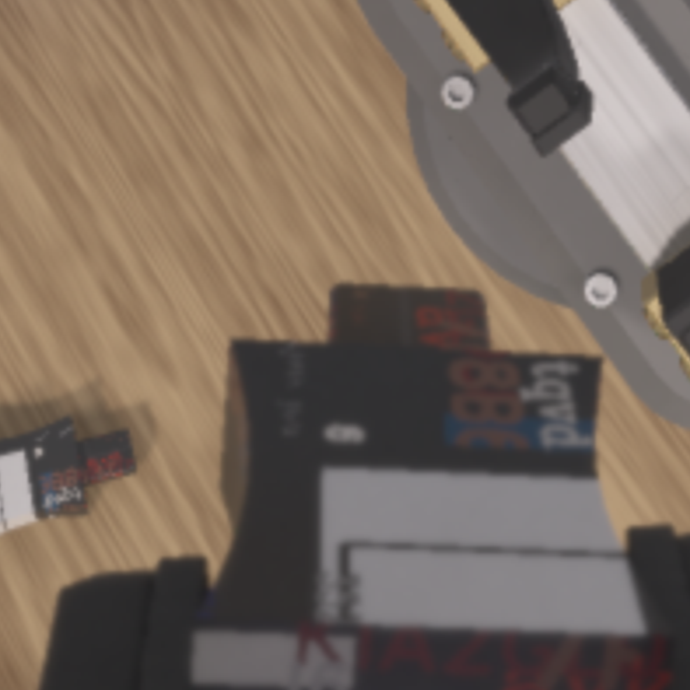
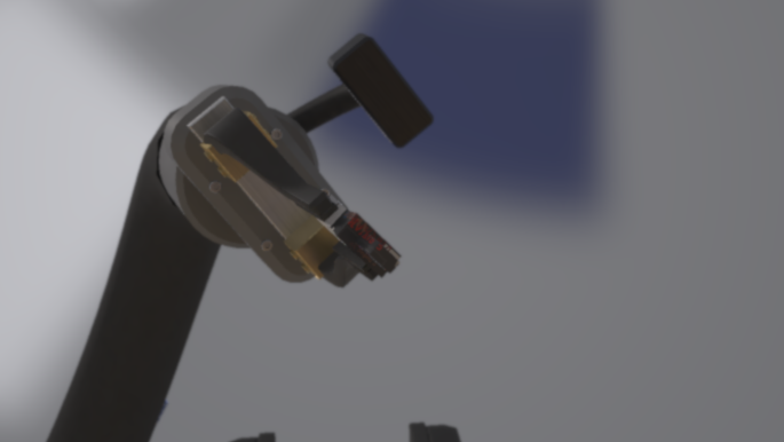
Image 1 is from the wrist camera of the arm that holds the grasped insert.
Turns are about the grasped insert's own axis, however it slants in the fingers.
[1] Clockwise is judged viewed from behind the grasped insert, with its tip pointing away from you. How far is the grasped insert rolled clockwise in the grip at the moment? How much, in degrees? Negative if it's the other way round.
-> 7
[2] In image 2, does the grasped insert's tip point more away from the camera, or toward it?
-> toward
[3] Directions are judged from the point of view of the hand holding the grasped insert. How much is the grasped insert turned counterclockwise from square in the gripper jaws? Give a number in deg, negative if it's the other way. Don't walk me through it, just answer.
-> -7
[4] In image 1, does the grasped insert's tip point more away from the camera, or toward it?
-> away
